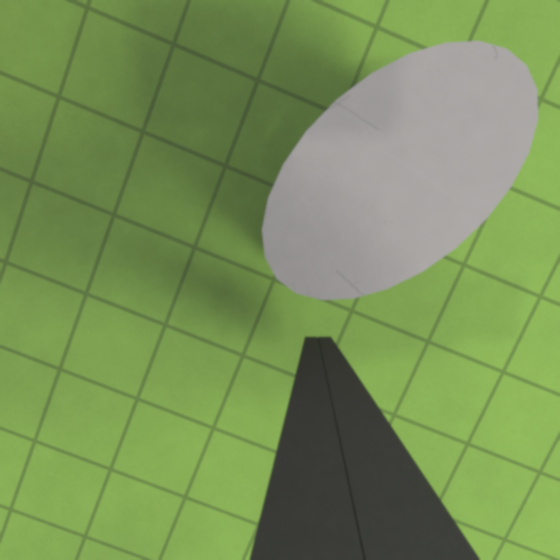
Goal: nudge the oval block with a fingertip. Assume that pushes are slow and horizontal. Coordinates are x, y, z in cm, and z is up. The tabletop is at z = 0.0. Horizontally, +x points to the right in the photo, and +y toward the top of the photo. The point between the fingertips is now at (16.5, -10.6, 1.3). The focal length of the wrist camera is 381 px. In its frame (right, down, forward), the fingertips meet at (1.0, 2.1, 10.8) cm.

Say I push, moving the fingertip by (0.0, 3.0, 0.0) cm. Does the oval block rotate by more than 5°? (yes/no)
yes

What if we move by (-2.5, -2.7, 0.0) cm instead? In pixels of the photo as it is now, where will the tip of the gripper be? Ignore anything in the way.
(229, 443)

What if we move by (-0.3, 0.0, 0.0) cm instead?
(306, 355)

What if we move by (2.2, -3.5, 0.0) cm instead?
(391, 472)

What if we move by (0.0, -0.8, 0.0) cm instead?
(316, 381)
